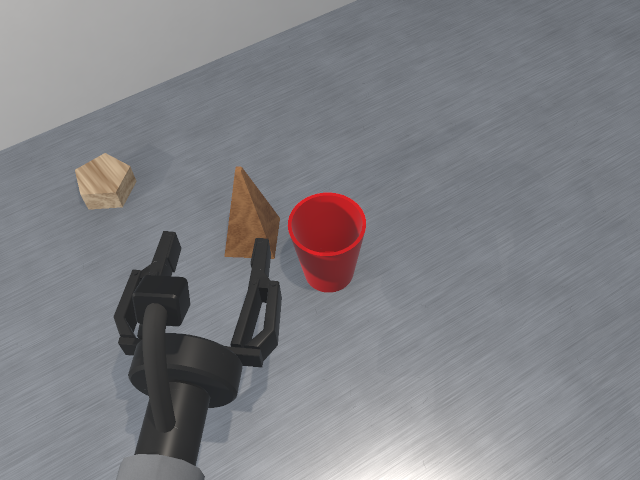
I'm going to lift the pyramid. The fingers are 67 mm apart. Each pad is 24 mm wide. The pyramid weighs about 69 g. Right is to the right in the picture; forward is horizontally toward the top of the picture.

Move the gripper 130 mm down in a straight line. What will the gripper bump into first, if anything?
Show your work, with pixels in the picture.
Path of the gripper's tip: (217, 242) to (239, 315)
Height above the table: 119 mm to -11 mm
After 79 mm, the body of the gripper hits the table at (211, 437).
Answer: The table
